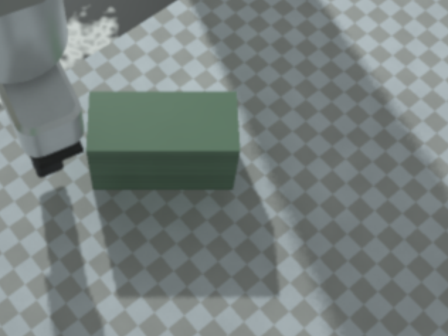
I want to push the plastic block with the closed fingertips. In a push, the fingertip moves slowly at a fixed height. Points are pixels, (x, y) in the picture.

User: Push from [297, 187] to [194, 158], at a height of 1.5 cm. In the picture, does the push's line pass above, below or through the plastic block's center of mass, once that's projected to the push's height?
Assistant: Through it

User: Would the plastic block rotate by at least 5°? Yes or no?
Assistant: No
